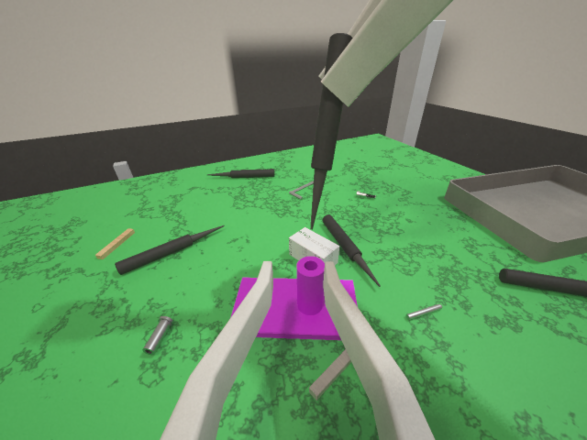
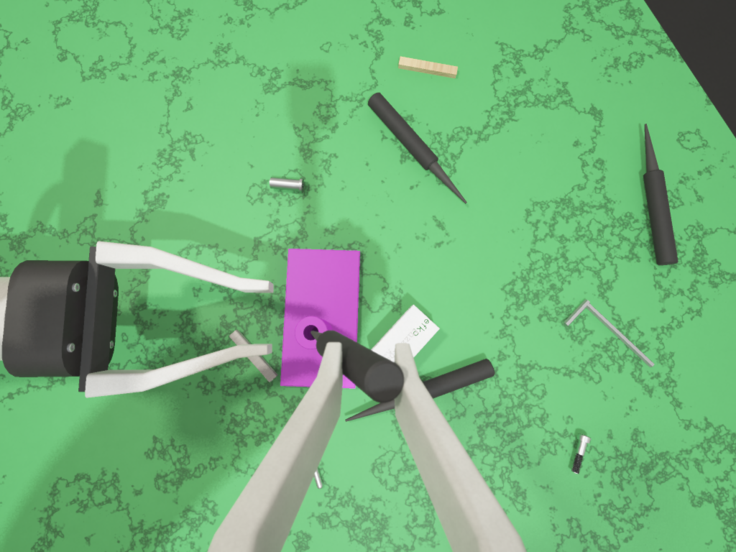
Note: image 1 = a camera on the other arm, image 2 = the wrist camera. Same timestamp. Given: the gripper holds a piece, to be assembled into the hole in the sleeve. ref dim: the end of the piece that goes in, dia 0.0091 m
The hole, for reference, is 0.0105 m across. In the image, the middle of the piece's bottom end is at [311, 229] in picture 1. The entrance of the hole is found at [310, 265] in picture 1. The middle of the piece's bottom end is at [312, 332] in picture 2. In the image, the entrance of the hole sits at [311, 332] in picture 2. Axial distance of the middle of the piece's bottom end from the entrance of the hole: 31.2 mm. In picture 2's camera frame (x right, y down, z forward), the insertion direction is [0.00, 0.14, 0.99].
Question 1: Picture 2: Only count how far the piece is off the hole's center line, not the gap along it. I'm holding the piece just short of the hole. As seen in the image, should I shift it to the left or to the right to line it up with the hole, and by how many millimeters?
To the left, 4.7 mm

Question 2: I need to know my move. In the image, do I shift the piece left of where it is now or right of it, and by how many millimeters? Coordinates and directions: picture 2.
Left of it, 4.7 mm

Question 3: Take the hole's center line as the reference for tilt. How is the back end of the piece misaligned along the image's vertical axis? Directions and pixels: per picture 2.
Tilted down

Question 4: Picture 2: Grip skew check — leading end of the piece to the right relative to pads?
no

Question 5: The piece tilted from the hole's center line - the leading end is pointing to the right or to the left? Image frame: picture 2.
left
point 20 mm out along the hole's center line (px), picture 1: [311, 245]
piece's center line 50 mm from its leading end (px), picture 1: [322, 158]
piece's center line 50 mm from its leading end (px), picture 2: [333, 346]
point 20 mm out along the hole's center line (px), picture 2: [306, 332]
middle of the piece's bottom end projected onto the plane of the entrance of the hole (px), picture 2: [318, 332]
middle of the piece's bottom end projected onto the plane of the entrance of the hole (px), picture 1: [310, 261]

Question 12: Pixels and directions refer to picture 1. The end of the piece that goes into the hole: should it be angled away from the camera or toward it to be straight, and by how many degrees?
Away from the camera, 19.4°

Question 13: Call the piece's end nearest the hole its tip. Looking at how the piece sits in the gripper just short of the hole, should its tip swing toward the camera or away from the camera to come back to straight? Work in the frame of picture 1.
Its tip should swing 19.4° away from the camera.
